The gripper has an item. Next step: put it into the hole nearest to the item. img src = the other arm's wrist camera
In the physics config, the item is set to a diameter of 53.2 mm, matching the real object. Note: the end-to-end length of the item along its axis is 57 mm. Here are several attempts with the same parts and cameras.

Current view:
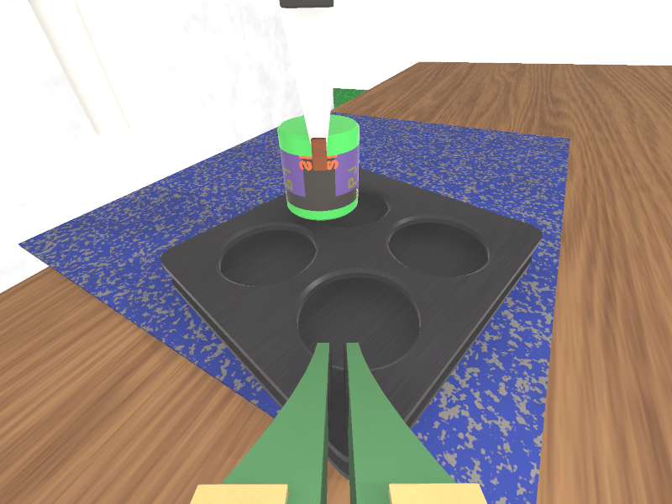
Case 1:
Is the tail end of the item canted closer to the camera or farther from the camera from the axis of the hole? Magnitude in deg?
1 degree farther
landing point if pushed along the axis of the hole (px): (323, 207)

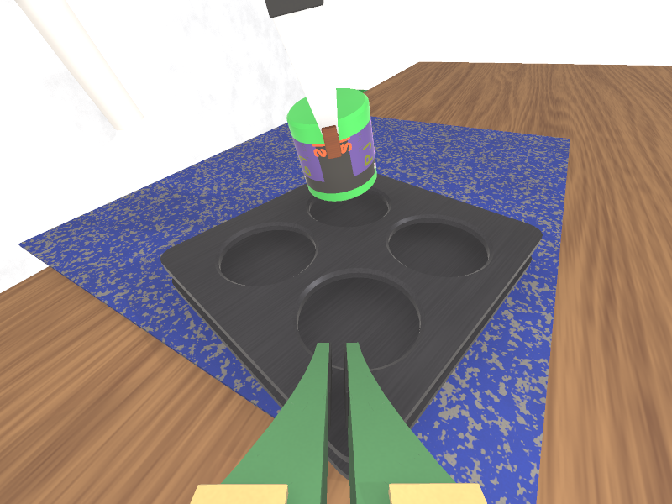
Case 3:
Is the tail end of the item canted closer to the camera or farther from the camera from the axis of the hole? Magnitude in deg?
9 degrees closer
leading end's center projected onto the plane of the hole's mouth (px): (343, 198)

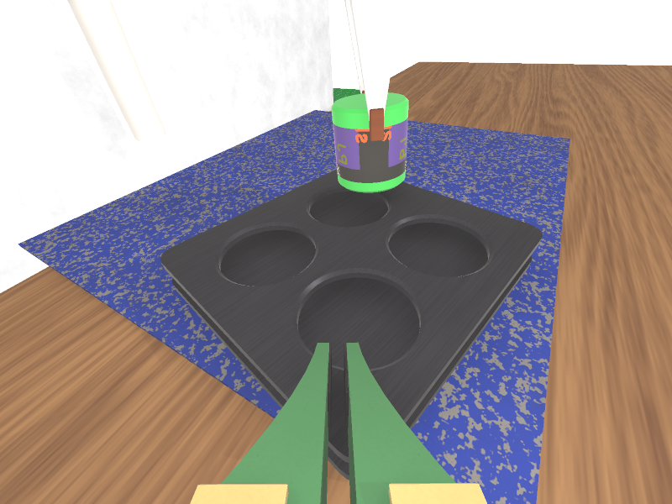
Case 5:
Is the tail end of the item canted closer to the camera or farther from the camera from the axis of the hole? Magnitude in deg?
1 degree farther
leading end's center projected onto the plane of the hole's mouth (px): (370, 191)

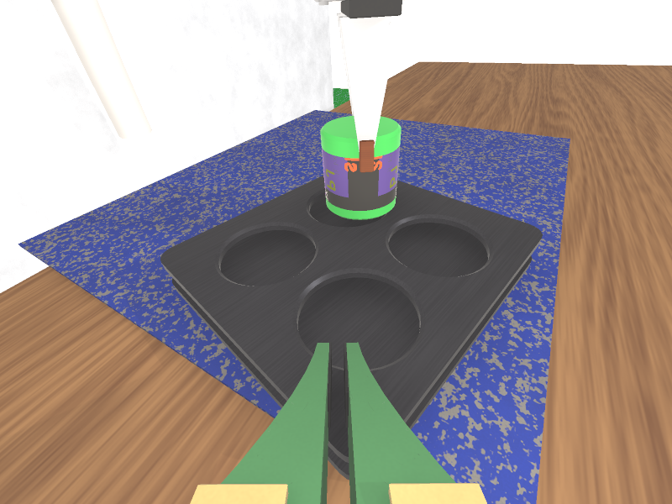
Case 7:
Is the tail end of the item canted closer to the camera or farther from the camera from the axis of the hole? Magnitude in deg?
0 degrees
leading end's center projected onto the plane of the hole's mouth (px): (360, 203)

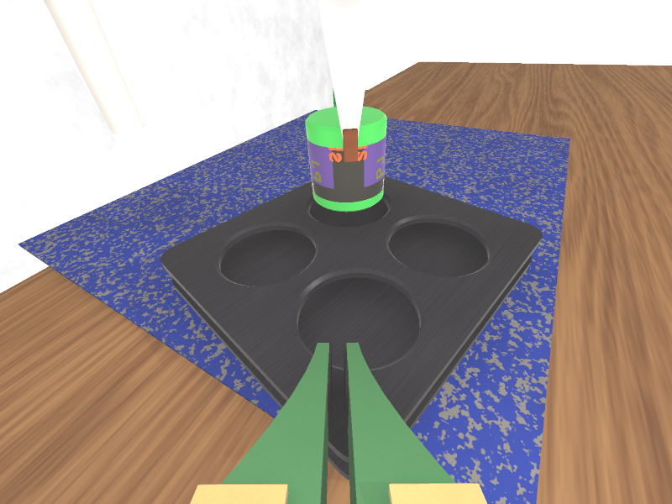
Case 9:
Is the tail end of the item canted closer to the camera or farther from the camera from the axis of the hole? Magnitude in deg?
0 degrees
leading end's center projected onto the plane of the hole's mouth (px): (348, 203)

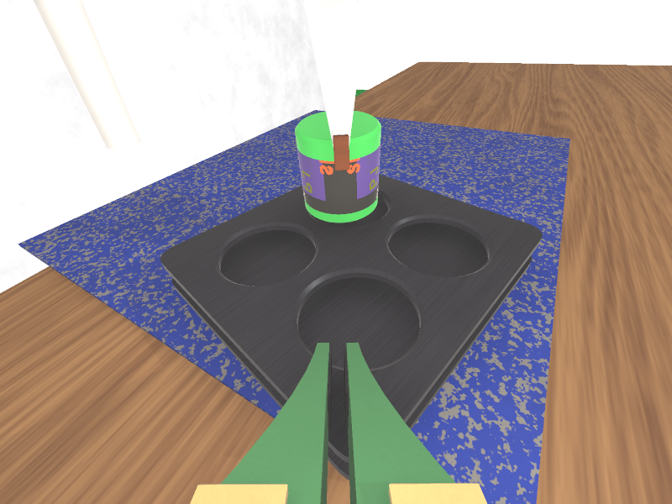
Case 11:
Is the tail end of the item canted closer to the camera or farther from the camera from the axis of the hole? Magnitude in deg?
4 degrees closer
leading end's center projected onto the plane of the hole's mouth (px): (341, 210)

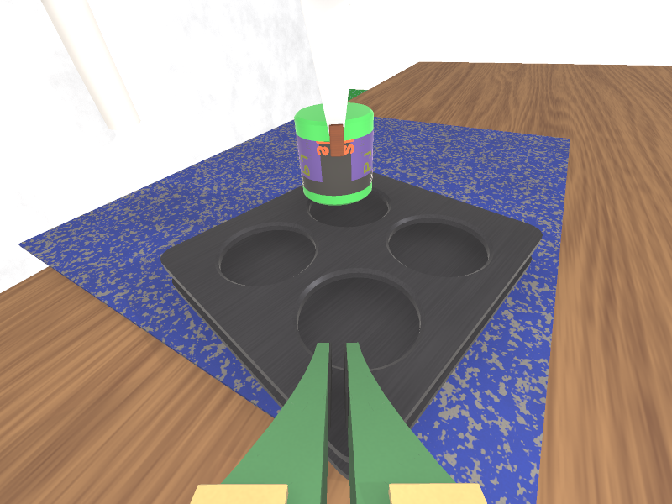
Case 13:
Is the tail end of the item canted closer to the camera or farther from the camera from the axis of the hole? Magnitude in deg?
1 degree farther
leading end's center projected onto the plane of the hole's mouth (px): (338, 199)

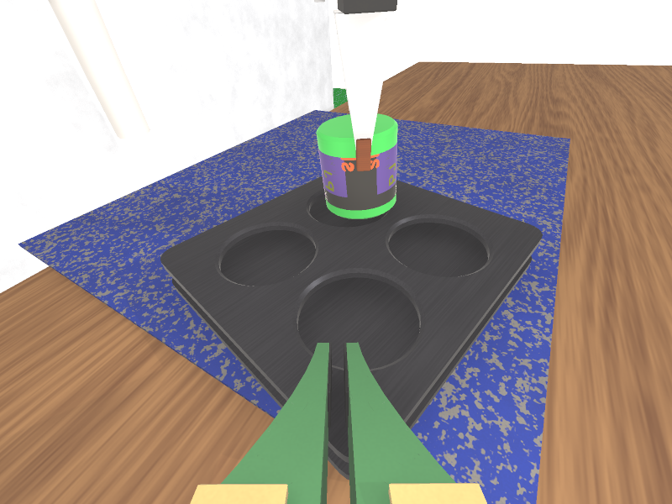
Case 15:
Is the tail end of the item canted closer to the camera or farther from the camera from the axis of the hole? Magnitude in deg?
1 degree closer
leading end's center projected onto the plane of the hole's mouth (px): (360, 204)
